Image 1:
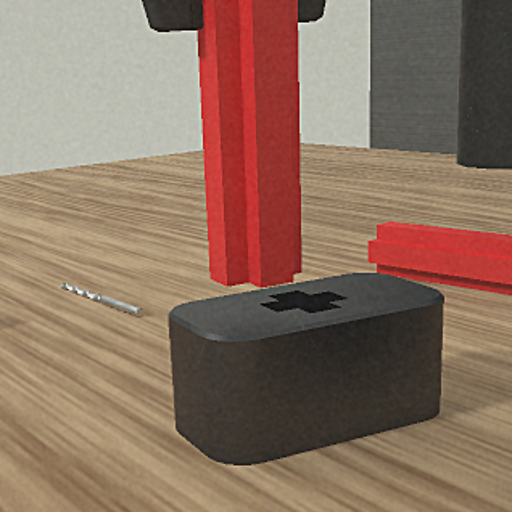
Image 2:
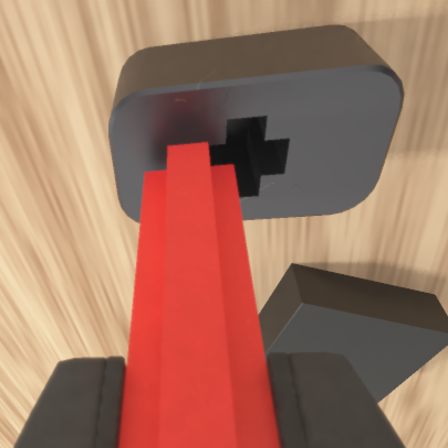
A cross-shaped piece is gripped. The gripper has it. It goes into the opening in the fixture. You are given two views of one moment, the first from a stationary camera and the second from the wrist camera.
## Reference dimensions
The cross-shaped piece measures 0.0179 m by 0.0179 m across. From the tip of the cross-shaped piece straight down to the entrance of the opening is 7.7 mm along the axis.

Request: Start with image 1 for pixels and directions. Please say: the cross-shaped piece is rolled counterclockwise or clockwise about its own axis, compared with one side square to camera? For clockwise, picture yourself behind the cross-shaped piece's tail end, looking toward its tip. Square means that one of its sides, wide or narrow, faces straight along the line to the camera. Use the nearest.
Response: Counterclockwise
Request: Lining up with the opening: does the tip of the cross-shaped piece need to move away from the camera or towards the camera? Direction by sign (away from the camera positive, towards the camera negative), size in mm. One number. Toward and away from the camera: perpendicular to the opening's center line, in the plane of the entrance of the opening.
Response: 6
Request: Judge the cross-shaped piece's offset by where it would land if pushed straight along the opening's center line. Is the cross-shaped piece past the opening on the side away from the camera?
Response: No
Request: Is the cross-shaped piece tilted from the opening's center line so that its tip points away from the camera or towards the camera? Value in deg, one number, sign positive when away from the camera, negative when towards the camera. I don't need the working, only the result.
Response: 1.4
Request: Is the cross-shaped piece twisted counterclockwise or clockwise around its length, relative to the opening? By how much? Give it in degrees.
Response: 0.6° counterclockwise
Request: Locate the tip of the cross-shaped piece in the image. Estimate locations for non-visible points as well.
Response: [256, 275]
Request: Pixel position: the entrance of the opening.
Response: [303, 301]
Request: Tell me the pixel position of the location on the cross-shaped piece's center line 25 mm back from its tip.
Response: [252, 156]
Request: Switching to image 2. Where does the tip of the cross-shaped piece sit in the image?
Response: [188, 185]
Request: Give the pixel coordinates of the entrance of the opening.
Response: [243, 160]
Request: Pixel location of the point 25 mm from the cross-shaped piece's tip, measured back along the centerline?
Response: [191, 262]
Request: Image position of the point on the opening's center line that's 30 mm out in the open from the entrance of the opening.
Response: [263, 243]
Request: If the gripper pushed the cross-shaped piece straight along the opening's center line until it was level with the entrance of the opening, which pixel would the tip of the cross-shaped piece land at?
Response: [188, 167]
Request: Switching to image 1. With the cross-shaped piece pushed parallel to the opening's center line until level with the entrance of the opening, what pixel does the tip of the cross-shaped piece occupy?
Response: [257, 310]
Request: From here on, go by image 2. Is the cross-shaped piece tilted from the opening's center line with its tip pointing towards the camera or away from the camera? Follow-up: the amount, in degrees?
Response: 1.2° towards
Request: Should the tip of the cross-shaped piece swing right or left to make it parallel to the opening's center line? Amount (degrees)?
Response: 0.8° left
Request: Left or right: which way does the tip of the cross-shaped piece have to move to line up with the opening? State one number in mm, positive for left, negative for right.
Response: -12
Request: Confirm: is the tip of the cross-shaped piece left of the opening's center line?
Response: Yes
